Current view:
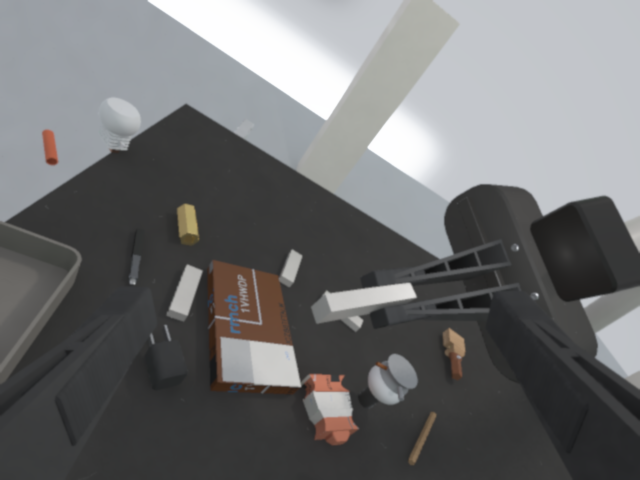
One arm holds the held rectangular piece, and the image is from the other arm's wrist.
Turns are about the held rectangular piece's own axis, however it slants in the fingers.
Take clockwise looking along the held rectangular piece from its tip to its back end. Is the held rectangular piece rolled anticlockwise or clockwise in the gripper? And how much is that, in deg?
10° anticlockwise

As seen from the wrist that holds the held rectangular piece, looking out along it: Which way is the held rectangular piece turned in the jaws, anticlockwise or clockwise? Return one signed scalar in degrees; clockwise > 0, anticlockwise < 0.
10

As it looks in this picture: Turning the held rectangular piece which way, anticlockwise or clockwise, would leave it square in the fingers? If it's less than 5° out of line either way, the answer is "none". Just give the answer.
clockwise
